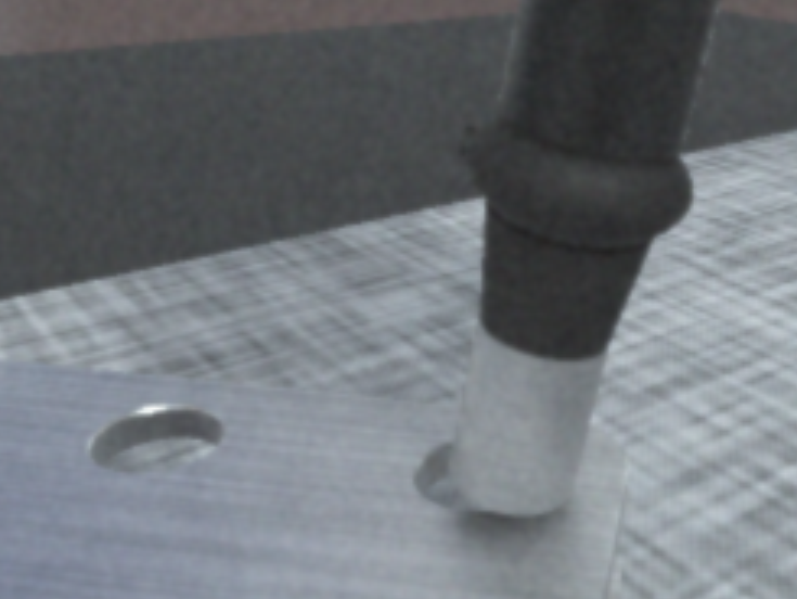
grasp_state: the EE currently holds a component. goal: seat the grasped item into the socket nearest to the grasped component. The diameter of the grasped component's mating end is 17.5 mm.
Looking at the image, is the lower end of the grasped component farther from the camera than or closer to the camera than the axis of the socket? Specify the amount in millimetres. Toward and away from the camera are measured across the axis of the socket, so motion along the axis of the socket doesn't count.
closer, 4.1 mm
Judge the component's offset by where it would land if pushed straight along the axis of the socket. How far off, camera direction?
4.1 mm too close to the camera.
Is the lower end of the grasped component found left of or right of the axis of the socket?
right
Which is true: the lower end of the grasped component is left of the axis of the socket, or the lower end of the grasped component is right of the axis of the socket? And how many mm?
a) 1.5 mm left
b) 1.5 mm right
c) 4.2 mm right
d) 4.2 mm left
c
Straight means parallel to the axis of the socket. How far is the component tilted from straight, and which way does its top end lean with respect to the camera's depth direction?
1.6 degrees, top end toward the camera
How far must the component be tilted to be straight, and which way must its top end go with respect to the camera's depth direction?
1.6 degrees, top end away from the camera
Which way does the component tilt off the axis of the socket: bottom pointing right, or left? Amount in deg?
left, 10.3°
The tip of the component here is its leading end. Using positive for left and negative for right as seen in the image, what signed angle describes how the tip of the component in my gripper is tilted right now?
10.3°
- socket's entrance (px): (480, 472)
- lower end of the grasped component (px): (511, 477)
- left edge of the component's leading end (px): (450, 469)
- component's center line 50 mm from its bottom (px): (589, 134)
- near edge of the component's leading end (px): (511, 515)
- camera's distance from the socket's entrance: 15.6 cm
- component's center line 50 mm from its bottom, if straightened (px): (515, 123)
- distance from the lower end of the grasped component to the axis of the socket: 5.9 mm
